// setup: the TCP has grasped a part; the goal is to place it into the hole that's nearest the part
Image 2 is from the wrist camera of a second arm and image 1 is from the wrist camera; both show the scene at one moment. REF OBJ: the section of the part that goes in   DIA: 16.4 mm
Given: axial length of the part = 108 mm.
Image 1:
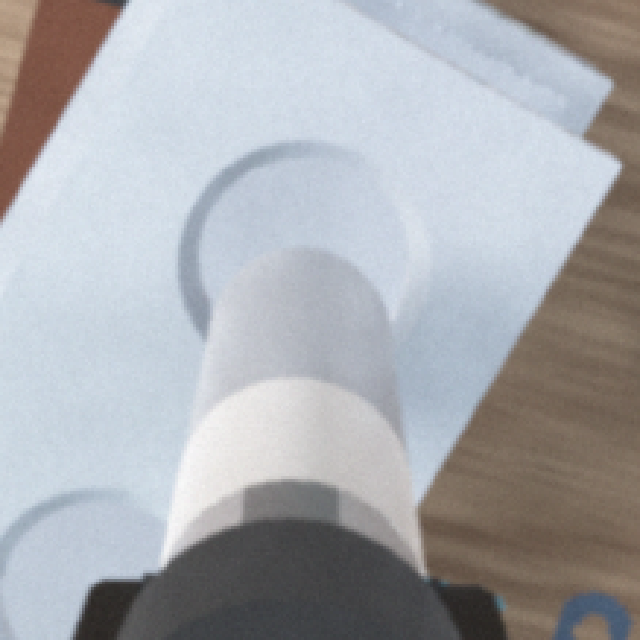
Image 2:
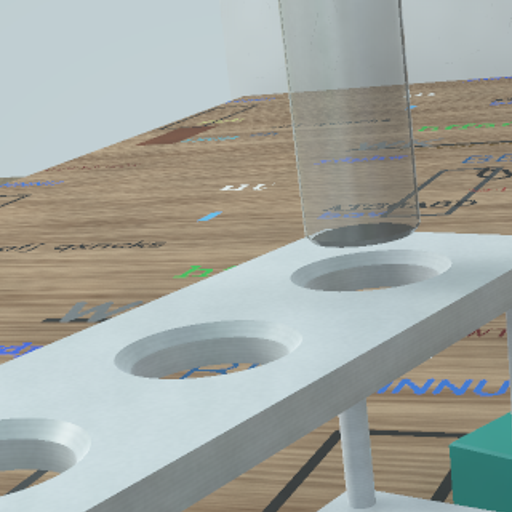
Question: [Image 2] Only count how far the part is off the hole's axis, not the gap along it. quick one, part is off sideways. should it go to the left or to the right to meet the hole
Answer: to the right
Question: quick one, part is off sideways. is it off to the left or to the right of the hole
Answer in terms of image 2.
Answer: to the left
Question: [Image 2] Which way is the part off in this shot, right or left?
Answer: It's off to the left.
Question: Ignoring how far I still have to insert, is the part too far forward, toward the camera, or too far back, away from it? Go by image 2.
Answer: It's too far forward.
